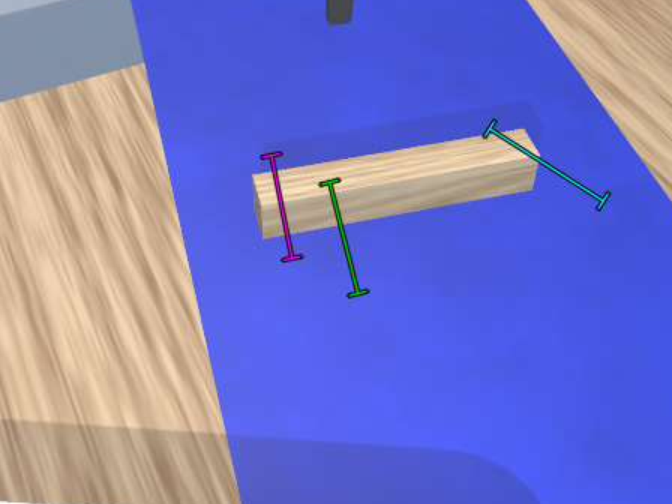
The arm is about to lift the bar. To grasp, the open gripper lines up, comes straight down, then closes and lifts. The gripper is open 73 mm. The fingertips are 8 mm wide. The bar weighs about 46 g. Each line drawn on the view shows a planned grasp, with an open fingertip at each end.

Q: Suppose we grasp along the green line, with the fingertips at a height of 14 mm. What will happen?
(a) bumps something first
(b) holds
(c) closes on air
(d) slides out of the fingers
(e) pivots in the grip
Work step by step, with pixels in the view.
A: Open fingertips: [329, 182] and [357, 293]
Way in: a finger hits the bar at [323, 165].
Answer: a
